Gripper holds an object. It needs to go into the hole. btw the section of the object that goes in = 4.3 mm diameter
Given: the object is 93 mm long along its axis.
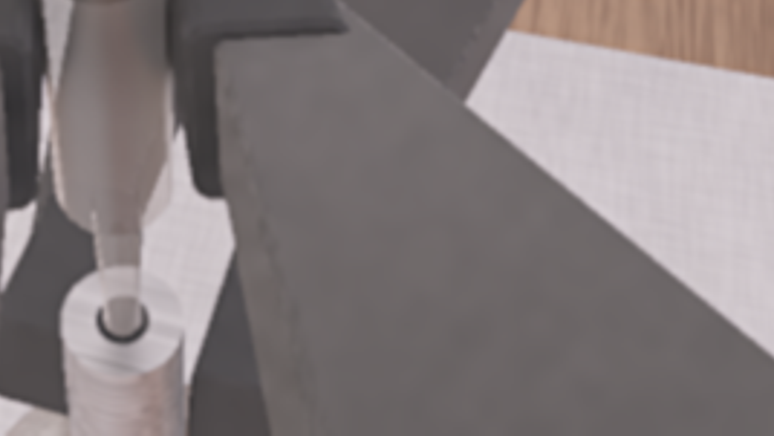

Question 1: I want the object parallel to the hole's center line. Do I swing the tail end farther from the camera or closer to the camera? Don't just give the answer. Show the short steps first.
Tip at (122, 318)
30 mm back along its center line: (112, 145)
If it were straight, that would be at (112, 112)
The difference has a component of 30.8 px closer to the camera
At about 9.71 px/mm, that's 30.8 / 9.71 = 3.2 mm
Its tail end leans asin(3.2 / 30) = 6° that way, so its tip points farther from the camera
=> farther
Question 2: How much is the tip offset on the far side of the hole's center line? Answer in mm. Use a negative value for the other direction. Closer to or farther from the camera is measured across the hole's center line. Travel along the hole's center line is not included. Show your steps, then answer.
Tip at (122, 318), hole at (122, 319)
Gap along the axis ≈ 3.2 mm
Pushed straight in, it lands at (123, 337)
Its miss has a component of 17.8 px closer to the camera
Scale that way ≈ 9.37 px/mm
Offset = 17.8 / 9.37 = 1.9 mm
=> -1.9
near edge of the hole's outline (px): (123, 344)
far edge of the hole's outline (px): (121, 295)
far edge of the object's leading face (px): (121, 301)
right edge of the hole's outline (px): (150, 318)
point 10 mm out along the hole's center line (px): (119, 258)
